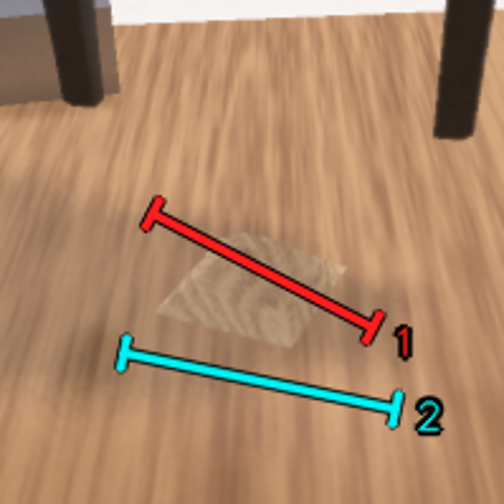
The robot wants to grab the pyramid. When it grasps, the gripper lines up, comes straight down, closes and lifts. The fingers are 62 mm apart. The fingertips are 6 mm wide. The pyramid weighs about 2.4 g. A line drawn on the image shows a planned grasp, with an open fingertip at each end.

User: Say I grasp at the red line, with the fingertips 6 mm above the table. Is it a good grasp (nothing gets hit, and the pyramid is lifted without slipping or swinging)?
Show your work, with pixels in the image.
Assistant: Open fingertips: (152, 213) and (372, 327)
Way in: clear.
The fingers overlap it by 6 mm from their tips.
They meet a corner or a slope.
That's too steep for friction to hold.
Answer: No
